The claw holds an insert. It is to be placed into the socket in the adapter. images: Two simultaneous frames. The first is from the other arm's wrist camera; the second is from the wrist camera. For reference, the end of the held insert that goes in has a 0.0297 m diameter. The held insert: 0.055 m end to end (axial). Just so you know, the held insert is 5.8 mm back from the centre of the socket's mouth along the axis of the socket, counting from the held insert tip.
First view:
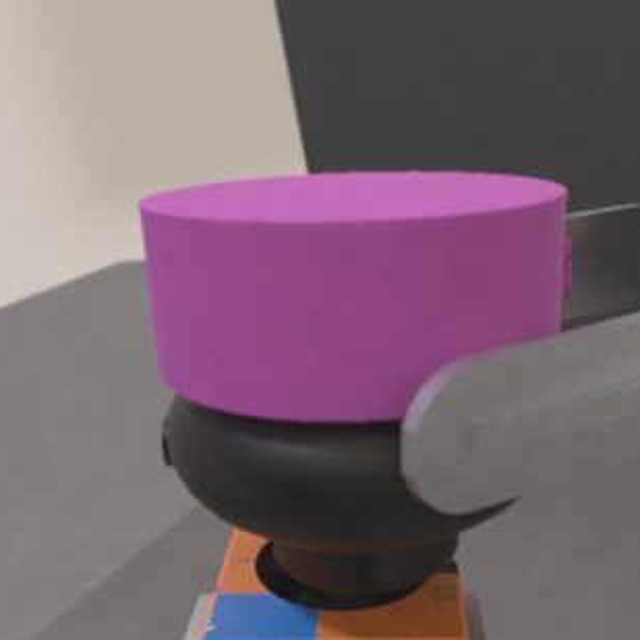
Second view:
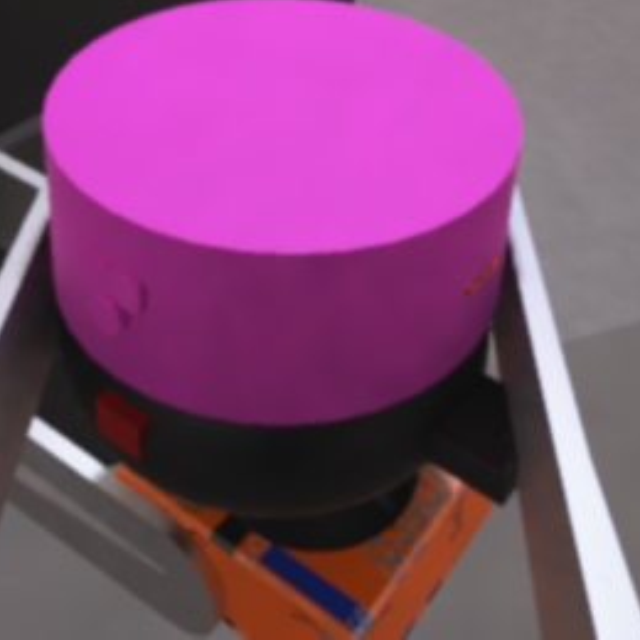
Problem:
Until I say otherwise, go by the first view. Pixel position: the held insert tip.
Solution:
(366, 546)
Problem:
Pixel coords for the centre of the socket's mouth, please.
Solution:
(344, 559)
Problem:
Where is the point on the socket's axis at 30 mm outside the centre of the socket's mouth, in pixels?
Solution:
(342, 392)
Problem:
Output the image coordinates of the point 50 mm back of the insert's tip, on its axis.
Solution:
(354, 231)
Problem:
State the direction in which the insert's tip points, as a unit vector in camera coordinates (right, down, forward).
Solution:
[0.03, 0.94, 0.34]
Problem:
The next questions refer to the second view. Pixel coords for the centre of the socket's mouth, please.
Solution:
(317, 457)
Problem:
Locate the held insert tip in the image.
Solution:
(272, 427)
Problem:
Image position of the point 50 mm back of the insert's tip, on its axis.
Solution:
(283, 136)
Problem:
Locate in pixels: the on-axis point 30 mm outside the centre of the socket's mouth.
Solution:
(320, 300)
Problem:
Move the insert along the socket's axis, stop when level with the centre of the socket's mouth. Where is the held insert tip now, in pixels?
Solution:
(272, 455)
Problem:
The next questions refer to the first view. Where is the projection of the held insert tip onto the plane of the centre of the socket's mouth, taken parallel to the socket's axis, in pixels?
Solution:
(366, 577)
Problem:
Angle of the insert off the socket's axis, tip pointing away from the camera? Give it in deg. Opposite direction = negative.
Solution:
-1
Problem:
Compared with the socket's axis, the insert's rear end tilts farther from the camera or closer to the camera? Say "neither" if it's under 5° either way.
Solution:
neither
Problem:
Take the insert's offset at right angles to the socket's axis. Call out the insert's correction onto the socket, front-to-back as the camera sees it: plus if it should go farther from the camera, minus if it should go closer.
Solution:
+6 mm
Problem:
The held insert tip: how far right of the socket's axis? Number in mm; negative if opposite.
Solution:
4
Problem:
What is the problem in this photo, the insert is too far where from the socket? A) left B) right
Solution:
B
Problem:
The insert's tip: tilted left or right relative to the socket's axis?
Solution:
Right
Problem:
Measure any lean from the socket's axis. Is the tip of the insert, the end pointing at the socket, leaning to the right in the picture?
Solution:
Yes
